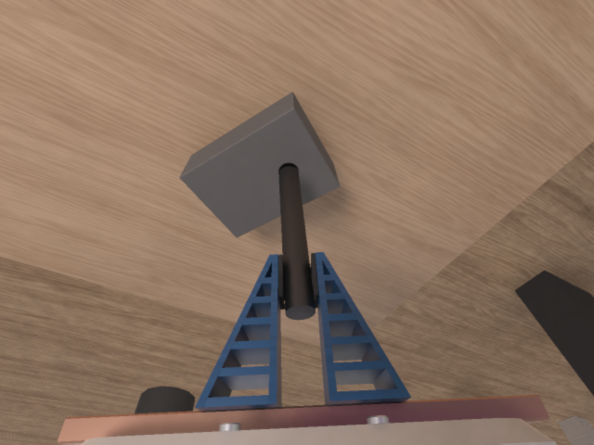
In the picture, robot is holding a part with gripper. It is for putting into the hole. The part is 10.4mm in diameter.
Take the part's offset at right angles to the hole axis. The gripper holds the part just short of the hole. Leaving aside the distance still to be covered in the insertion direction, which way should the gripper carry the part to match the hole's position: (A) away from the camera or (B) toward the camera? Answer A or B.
A

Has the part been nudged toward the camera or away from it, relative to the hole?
Toward it

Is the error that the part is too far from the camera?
No

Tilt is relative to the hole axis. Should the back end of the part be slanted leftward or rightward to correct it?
It should be slanted leftward.

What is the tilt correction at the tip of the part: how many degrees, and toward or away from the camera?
8.1° away from the camera

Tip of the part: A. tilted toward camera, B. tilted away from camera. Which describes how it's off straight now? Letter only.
A
